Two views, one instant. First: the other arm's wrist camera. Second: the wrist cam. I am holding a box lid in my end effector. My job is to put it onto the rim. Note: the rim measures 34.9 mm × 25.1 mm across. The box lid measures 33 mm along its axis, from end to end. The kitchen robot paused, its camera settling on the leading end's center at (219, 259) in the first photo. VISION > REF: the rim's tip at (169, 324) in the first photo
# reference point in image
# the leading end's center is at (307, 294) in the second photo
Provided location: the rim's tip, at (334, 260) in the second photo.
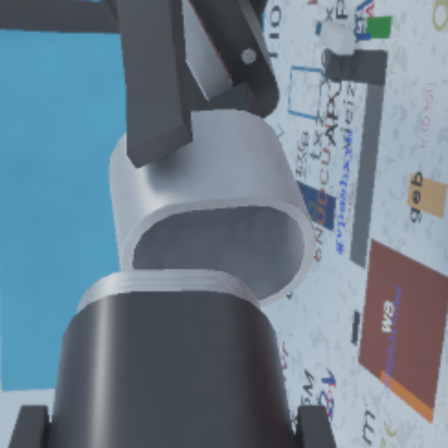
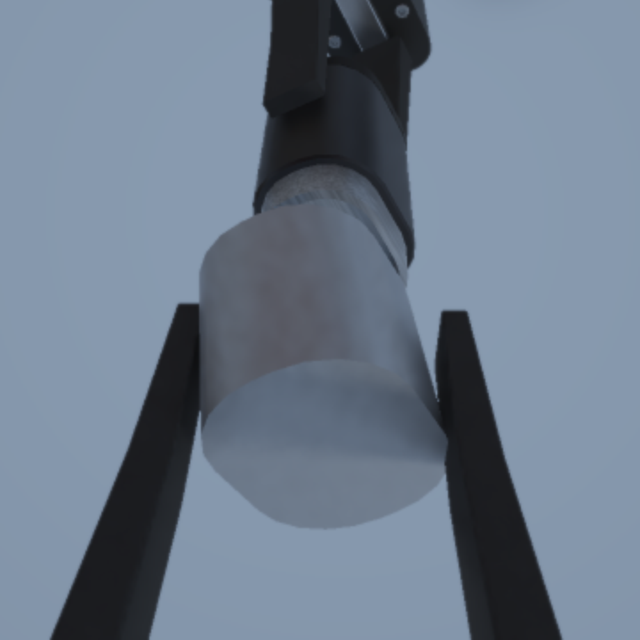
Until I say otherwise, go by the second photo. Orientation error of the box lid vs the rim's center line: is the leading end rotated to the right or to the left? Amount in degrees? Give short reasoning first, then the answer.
Leading end at (307, 294)
30 mm back along its center line: (329, 436)
If it were straight, that would be at (298, 432)
The difference has a component of 30.7 px to the right
At about 6.8 px/mm, that's 30.7 / 6.8 = 4.5 mm
Its back end leans asin(4.5 / 30) = 9° that way, so its leading end points to the left
Answer: 9° left

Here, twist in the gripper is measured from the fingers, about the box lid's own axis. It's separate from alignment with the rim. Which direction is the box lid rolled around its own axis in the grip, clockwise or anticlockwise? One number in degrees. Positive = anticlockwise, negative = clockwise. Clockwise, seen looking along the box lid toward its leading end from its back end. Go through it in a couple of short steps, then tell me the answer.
Across its leading end, its midline runs from (229, 329) to (388, 258)
Square in the fingers, that would run from (217, 301) to (395, 287)
So it's rolled about 27° anticlockwise
Answer: 27

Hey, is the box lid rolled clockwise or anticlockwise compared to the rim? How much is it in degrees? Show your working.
Across its leading end, its midline runs from (229, 329) to (388, 258)
Matched to the rim, that would run from (230, 329) to (387, 257)
So it's rolled about 1° clockwise
Answer: 1° clockwise

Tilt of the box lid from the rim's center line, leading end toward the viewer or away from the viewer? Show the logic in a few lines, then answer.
Leading end at (307, 294)
30 mm back along its center line: (329, 436)
If it were straight, that would be at (298, 432)
The difference has a component of 5.2 px away from the viewer
At about 4.41 px/mm, that's 5.2 / 4.41 = 1.2 mm
Its back end leans asin(1.2 / 30) = 2° that way, so its leading end points toward the viewer
Answer: toward

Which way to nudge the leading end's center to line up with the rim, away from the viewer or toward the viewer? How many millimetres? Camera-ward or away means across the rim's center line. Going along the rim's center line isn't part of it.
9.6 mm away
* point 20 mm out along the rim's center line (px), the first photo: (168, 265)
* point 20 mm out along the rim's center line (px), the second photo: (332, 330)
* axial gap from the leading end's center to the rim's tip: 21.2 mm
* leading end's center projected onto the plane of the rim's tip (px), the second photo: (312, 221)
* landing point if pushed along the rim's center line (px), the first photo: (225, 321)
